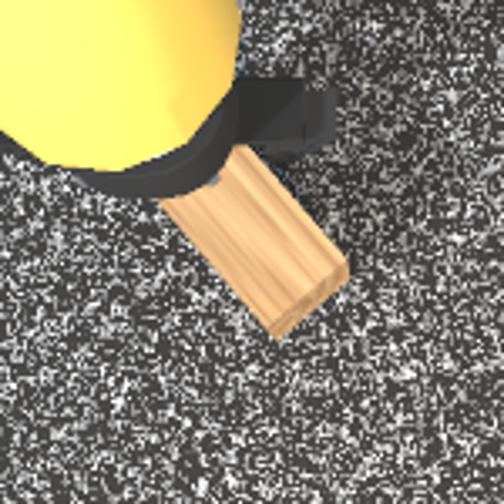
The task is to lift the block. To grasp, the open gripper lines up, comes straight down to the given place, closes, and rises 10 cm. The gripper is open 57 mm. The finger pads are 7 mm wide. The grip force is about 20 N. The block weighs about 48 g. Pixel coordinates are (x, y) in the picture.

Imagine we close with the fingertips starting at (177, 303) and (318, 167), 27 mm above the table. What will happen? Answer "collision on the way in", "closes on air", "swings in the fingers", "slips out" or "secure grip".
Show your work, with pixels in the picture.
Way in: clear.
The fingers overlap it by 17 mm from their tips.
Width at the pads: 29 mm
Once gripped, the pads press on it head-on.
Weight: about 48 g
Center of mass: (244, 224), 4 mm horizontally from the middle of where it's gripped
The pads can hold that.
Answer: secure grip
